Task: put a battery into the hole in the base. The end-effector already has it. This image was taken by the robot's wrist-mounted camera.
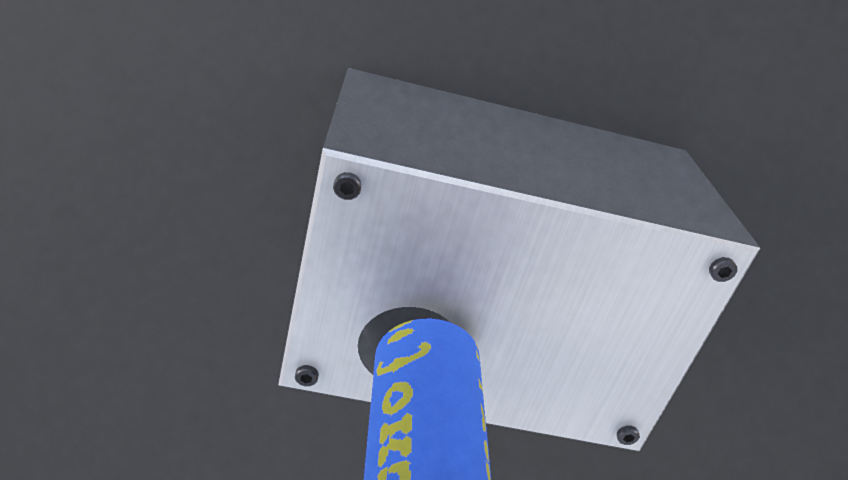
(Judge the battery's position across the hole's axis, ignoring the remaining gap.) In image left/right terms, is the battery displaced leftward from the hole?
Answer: No
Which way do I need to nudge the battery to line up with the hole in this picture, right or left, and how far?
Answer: Left, 3.6 mm
